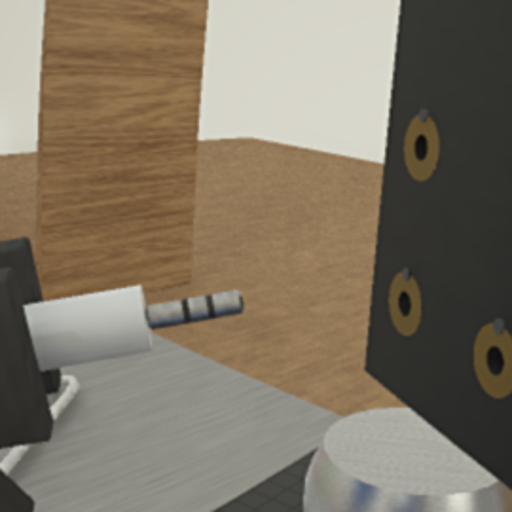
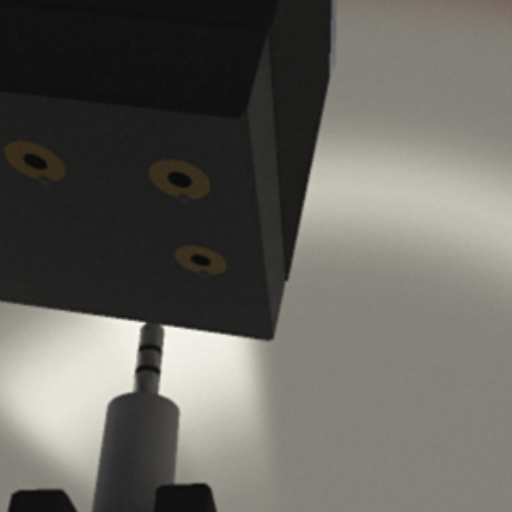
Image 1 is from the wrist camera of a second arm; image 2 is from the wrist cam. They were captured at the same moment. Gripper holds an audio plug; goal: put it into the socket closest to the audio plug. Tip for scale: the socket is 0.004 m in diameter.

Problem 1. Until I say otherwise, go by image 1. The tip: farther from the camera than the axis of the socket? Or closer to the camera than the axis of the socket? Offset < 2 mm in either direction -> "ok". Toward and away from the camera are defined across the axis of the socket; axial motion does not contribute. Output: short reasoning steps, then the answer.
Image 1: tip at (242, 301), socket at (404, 303)
Image 2: tip at (152, 327), socket at (179, 179)
Let g be the gap along the axis, d the offset away from image 1's camera, and s the offset downward in image 1
s ≈ -1.9 mm
In image 1 it looks 23.0 mm out along the axis: 0.87 g + 0.49 d = 23.0
In image 2 it looks 21.3 mm out along the axis: 0.82 g - 0.36 d - 0.44 s = 21.3
Solving: g = 25.6 mm, d = 1.5 mm
=> ok
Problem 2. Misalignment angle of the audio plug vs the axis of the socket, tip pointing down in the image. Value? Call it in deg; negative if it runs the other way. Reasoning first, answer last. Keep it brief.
Tip at (242, 301)
30 mm back along its center line: (38, 337)
If it were straight, that would be at (32, 312)
The difference has a component of 25.6 px down in the image
At about 7.34 px/mm, that's 25.6 / 7.34 = 3.5 mm
Its tail end leans asin(3.5 / 30) = 7° that way, so its tip points up in the image
=> -7
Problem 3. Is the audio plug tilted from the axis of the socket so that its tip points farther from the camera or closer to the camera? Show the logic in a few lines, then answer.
If it were straight, the audio plug would be seen about 71° from end-on
It's seen about 87° from end-on
Its tail end leans 87 - 71 = 16° farther from the camera, so its tip points closer to the camera
=> closer
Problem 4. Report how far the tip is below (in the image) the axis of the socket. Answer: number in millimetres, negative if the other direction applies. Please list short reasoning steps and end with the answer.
Tip at (242, 301), socket at (404, 303)
Gap along the axis ≈ 25.5 mm
Pushed straight in, it lands at (398, 291)
Its miss has a component of 12.5 px up in the image
Scale that way ≈ 6.45 px/mm
Offset = 12.5 / 6.45 = 1.9 mm
=> -1.9
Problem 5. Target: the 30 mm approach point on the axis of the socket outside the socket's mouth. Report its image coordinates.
(217, 316)
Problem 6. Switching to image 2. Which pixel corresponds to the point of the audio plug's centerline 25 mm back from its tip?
(135, 489)
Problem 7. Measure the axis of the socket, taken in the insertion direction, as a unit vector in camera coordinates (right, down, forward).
[0.18, -0.87, 0.45]
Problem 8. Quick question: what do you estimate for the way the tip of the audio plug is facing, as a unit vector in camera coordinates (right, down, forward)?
[-0.03, -0.77, 0.63]
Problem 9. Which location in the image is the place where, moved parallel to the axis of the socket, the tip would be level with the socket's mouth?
(194, 186)
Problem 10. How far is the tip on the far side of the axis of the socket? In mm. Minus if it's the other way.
+0.5
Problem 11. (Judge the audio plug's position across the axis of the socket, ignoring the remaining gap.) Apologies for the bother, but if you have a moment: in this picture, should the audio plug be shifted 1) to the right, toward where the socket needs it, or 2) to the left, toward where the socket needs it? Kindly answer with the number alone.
2
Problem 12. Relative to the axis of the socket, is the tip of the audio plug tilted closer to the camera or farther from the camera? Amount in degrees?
farther, 15 degrees
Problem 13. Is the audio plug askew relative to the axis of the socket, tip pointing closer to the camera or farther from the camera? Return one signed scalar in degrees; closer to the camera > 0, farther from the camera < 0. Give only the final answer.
-15
